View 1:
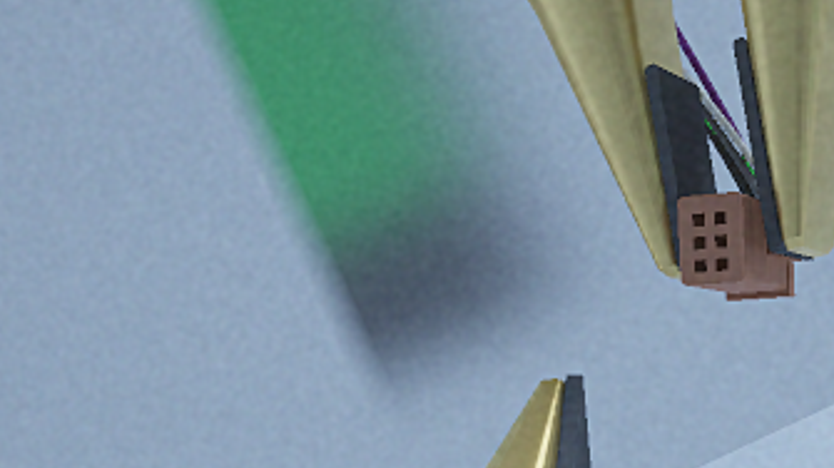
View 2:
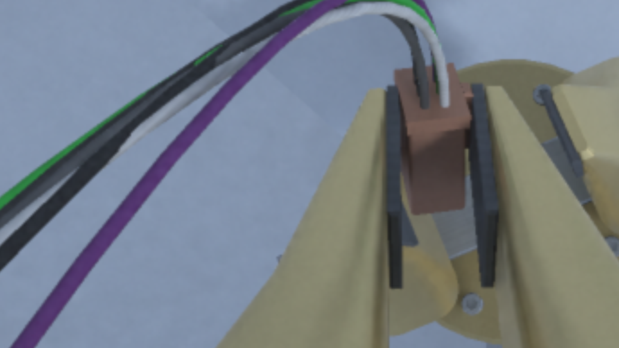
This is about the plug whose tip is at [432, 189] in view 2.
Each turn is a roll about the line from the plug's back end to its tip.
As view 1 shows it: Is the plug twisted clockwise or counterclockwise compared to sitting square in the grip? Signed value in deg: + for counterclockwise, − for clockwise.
-8
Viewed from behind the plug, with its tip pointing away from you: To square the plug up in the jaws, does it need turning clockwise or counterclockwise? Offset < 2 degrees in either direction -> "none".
Clockwise
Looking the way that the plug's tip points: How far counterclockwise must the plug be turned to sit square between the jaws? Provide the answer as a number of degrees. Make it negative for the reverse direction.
-8
